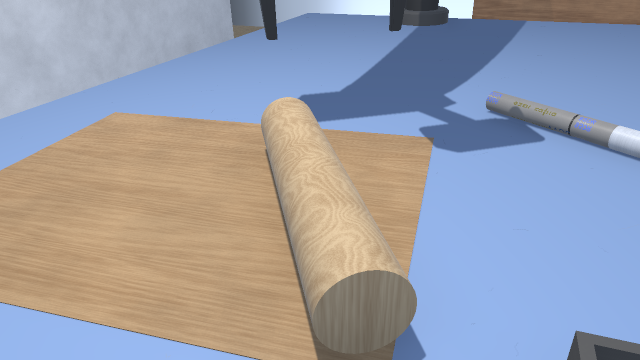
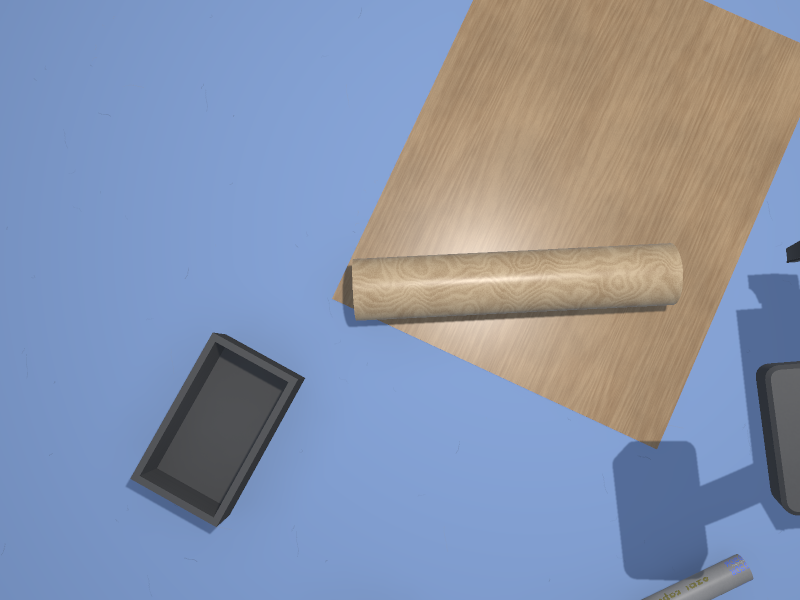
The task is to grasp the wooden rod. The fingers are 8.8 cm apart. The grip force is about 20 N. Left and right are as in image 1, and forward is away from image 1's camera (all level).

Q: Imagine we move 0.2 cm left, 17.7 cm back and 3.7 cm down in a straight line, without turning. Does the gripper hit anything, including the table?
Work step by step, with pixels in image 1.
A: Path of the gripper's tip: [335, 34] to [341, 191]
Height above the table: 6.7 cm to 3.0 cm
Nothing is in the way.
Answer: No.
